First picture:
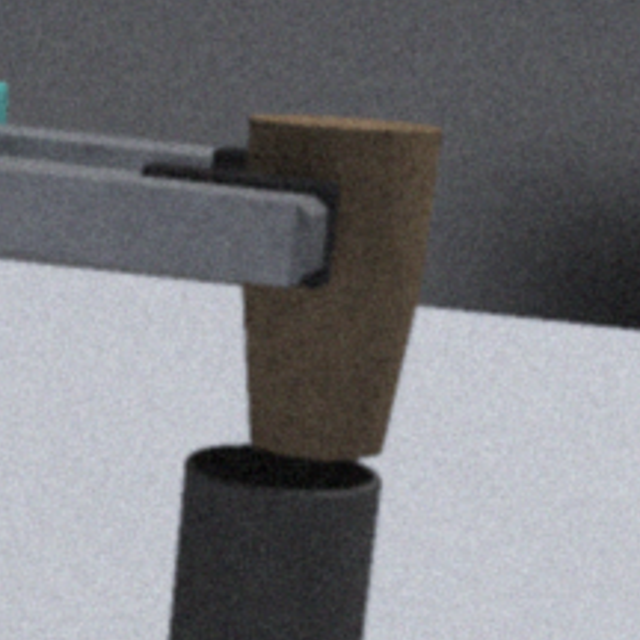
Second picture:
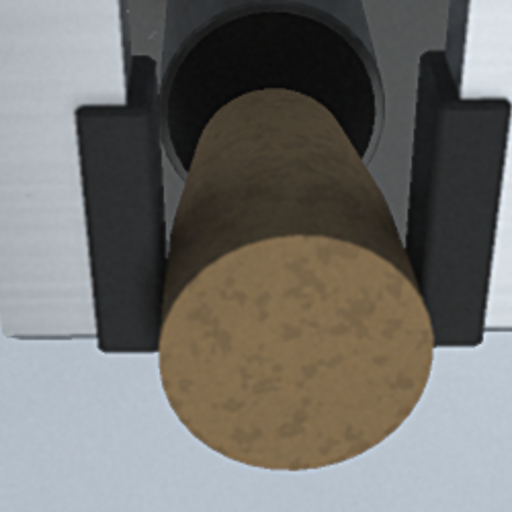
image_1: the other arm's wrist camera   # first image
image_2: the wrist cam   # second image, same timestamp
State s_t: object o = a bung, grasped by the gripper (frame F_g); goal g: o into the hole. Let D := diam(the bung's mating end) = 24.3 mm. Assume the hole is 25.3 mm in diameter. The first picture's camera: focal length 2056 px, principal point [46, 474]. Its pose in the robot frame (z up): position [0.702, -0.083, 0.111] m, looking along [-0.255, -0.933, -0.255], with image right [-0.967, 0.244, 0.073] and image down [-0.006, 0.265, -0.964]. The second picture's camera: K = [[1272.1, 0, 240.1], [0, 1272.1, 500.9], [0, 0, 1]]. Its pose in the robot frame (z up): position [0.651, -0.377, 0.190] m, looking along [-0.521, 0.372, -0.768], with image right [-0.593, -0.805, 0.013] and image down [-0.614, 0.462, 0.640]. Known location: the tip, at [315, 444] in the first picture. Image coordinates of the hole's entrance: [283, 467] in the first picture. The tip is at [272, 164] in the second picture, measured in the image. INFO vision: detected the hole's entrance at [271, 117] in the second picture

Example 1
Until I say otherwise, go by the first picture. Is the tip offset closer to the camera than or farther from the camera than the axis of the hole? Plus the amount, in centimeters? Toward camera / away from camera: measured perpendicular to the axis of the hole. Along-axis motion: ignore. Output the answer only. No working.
closer, 0.10 cm
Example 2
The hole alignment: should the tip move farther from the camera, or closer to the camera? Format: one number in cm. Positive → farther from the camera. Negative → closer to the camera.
0.10
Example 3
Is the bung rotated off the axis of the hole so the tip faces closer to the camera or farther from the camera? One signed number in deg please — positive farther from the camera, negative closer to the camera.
-1
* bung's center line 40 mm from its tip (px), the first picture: [342, 156]
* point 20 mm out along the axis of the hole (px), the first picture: [298, 327]
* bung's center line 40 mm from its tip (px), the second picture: [293, 335]
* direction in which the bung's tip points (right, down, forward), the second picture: [-0.03, -0.62, 0.78]
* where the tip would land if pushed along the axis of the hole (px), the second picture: [271, 150]
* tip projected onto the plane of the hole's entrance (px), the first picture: [312, 471]
